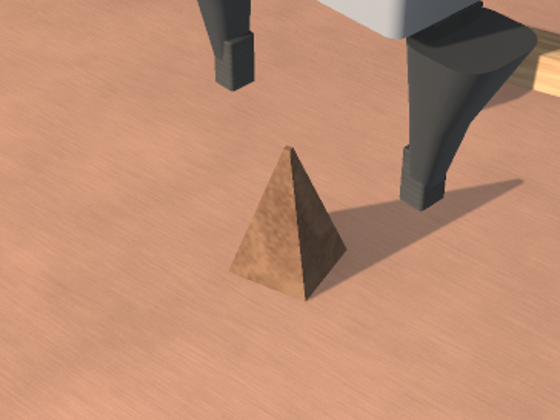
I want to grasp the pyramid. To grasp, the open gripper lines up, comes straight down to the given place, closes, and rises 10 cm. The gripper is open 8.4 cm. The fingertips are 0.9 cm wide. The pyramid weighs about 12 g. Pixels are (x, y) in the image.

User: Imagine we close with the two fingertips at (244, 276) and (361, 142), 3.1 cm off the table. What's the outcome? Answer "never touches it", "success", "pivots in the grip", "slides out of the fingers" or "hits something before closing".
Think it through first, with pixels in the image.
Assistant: Way in: clear.
The fingers overlap it by 1.0 cm from their tips.
Width at the pads: 1.3 cm
Once gripped, the pads press on it about 15° from head-on.
Weight: about 12 g
Center of mass: (288, 232), 0.5 cm horizontally from the middle of where it's gripped
The pads can hold that.
Answer: success
